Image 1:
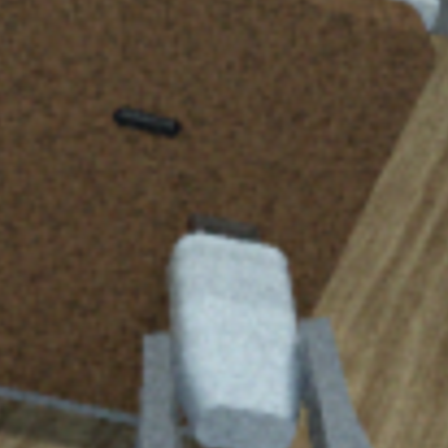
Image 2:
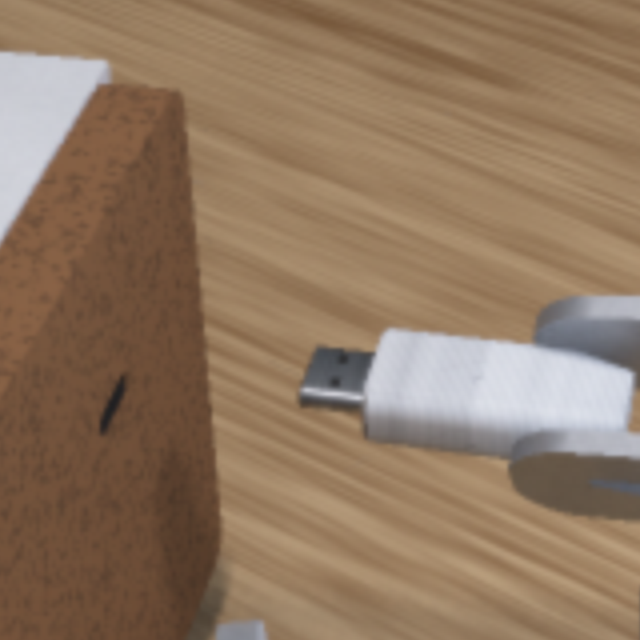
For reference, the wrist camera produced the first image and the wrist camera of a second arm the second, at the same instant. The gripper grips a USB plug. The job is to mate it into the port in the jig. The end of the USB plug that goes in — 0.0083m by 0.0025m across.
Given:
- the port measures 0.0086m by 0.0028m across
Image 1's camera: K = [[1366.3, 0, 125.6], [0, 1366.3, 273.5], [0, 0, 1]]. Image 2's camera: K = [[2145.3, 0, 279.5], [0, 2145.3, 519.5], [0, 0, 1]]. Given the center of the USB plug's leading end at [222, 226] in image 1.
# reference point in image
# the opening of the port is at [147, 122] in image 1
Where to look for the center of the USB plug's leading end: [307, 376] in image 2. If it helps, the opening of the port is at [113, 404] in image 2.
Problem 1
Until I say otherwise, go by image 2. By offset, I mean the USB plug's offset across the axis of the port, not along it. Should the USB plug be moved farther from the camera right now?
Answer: No
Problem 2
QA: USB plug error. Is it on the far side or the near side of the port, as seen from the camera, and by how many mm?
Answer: Far side, 6 mm
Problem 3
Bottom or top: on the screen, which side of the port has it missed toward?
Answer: top
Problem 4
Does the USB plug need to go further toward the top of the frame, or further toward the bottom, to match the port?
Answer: Further toward the bottom
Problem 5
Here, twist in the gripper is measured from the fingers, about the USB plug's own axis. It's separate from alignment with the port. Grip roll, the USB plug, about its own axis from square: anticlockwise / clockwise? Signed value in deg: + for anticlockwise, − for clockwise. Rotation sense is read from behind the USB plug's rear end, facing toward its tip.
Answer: -20
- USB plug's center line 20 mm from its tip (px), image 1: [235, 343]
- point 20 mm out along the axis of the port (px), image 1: [151, 218]
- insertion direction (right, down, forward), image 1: [-0.01, -0.61, 0.80]
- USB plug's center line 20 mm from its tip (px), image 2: [502, 399]
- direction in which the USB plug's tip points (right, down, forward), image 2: [-0.97, -0.13, 0.22]
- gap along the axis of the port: 18 mm
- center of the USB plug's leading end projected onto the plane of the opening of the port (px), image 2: [138, 355]
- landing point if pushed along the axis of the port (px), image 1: [212, 140]
